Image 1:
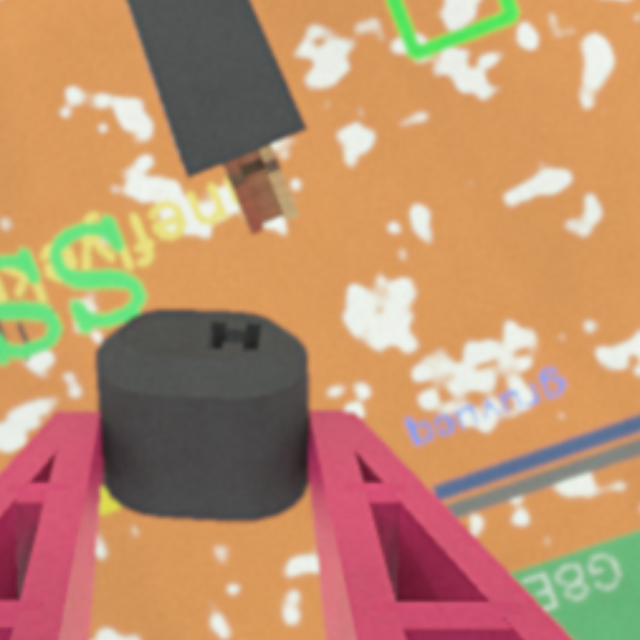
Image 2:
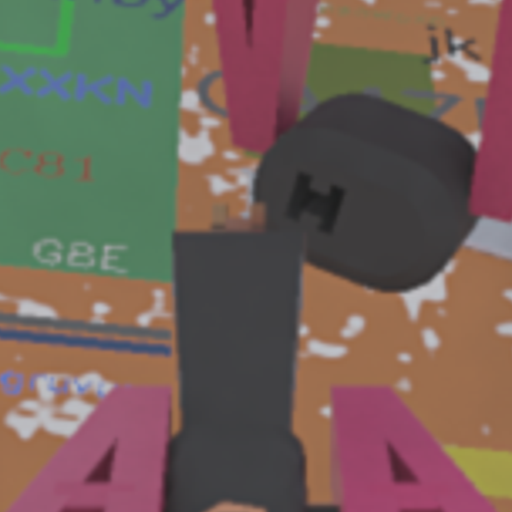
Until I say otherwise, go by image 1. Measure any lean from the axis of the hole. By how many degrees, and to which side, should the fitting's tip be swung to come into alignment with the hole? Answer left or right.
18 degrees, left
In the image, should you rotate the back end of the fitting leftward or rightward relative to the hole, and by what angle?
Rightward, 18°
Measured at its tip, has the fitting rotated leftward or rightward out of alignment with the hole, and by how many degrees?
Rightward, 18°
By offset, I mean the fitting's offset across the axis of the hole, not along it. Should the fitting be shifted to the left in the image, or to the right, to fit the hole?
It should be shifted to the left.
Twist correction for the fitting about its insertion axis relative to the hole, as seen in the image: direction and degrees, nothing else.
clockwise 17°
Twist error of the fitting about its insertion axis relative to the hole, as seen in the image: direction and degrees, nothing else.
counterclockwise 17°
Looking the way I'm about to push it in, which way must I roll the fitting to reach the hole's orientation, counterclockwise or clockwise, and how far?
Clockwise, 17°.
